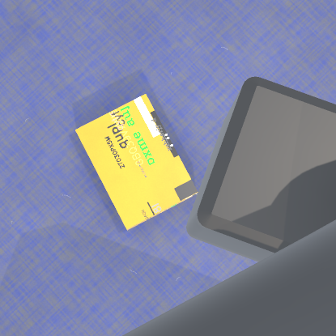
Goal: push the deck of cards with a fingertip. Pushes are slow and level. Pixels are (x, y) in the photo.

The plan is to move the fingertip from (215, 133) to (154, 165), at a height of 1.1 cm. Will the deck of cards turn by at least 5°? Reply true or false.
true

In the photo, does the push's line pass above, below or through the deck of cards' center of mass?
Below it

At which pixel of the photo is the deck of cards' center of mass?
(136, 162)

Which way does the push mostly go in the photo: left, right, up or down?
left
